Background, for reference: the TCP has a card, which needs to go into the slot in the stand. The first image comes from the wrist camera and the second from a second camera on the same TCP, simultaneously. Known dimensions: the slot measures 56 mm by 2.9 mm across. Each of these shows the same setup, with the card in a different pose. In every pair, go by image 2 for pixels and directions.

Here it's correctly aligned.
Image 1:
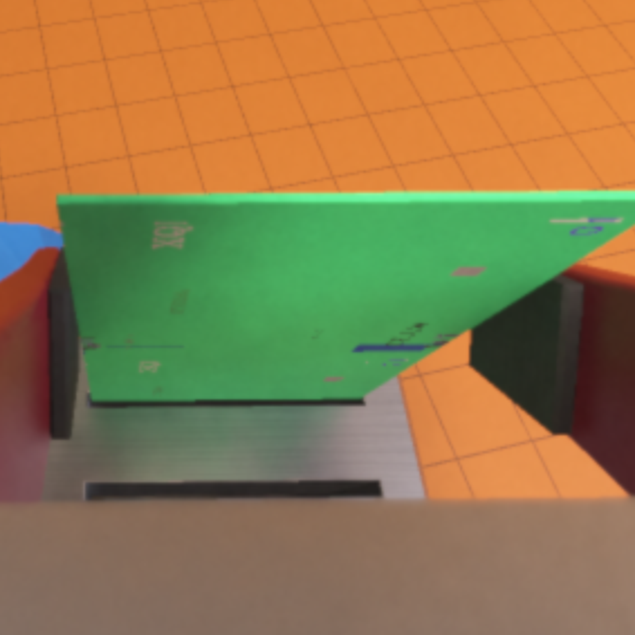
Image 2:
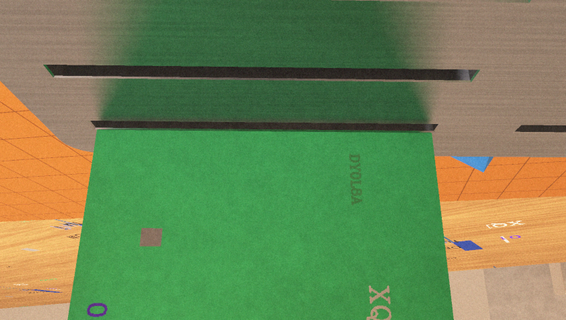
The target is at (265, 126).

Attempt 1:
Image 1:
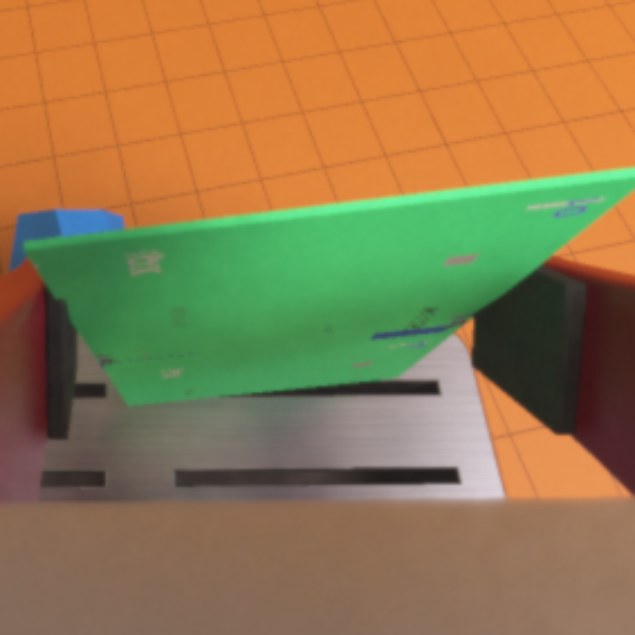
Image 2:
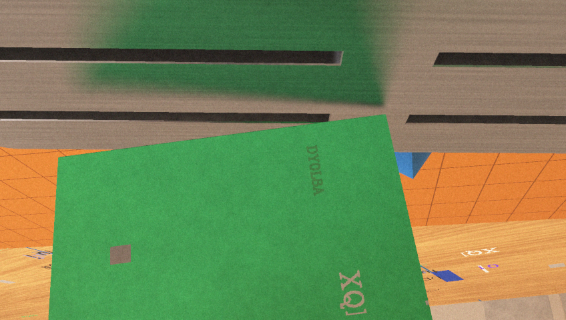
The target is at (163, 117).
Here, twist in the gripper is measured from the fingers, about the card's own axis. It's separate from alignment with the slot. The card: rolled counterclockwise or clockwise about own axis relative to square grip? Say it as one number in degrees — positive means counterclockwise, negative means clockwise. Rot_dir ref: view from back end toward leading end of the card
4
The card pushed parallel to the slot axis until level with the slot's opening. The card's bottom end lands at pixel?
(223, 115)

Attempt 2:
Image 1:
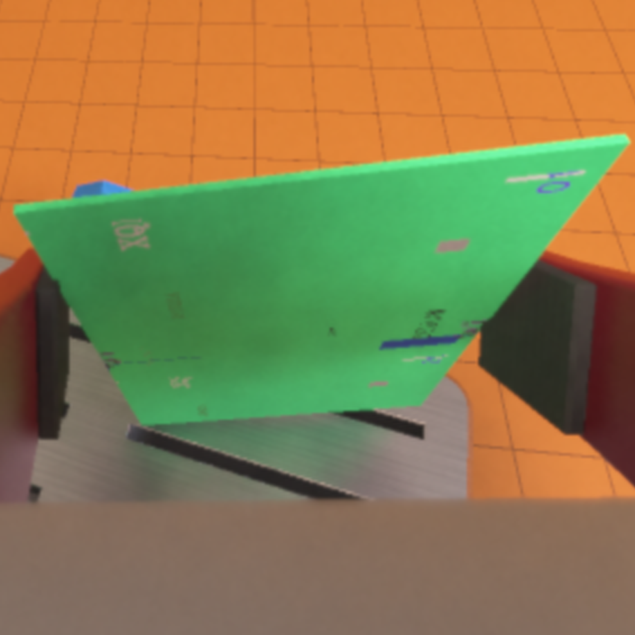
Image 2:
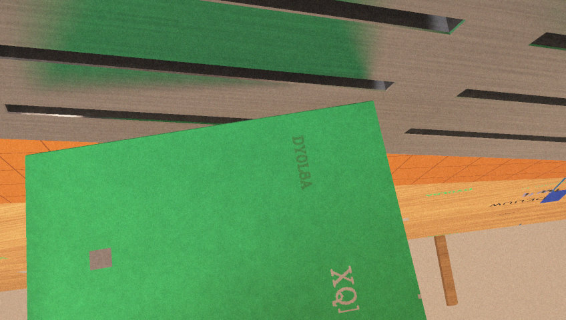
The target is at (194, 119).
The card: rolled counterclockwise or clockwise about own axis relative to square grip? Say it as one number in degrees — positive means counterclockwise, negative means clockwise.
1
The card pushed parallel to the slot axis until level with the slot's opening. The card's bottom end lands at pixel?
(201, 105)

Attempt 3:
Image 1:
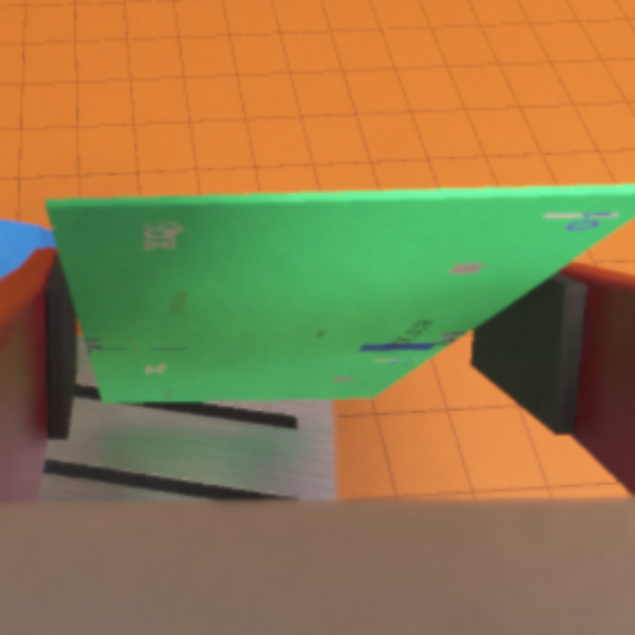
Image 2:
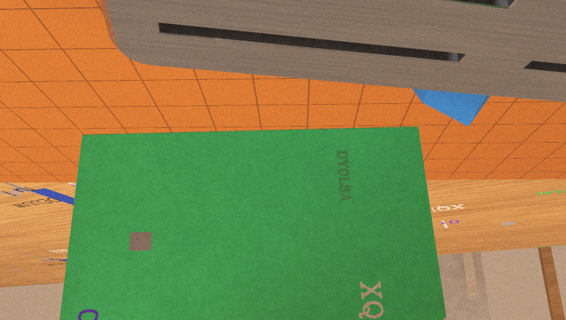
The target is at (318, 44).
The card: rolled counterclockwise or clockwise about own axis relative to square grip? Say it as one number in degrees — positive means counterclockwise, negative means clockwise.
0
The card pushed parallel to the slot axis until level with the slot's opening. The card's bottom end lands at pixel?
(254, 35)

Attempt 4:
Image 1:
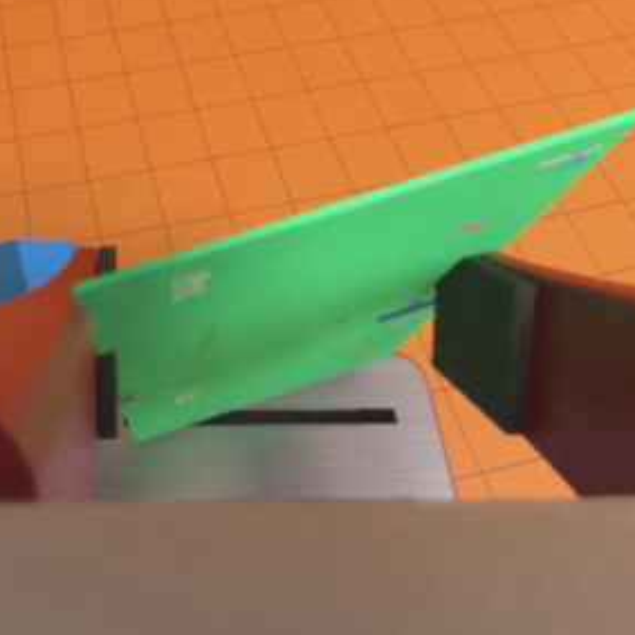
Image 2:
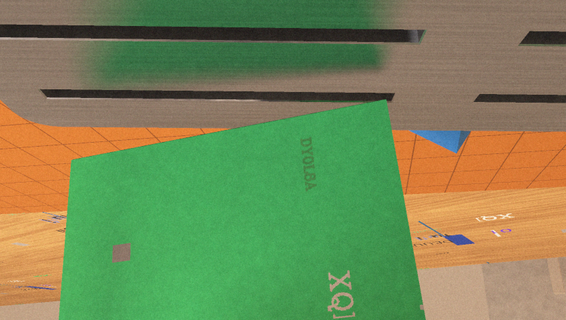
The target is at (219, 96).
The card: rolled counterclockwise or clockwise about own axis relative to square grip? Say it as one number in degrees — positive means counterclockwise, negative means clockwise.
16
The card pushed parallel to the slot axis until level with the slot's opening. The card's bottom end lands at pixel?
(219, 104)

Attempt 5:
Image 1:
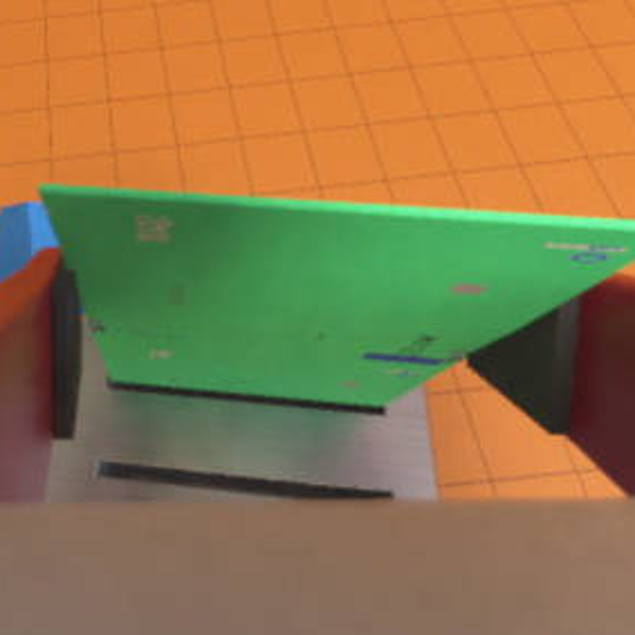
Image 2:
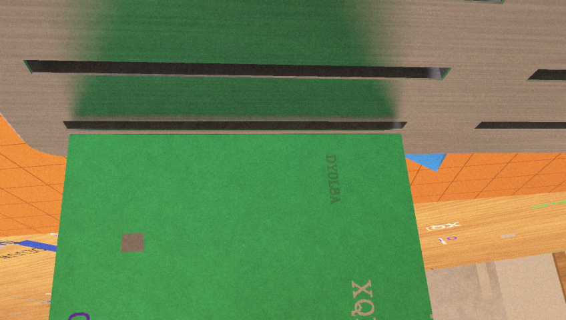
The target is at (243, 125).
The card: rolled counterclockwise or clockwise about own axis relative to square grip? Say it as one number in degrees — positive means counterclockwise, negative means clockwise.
-6
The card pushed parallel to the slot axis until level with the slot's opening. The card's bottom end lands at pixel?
(242, 126)
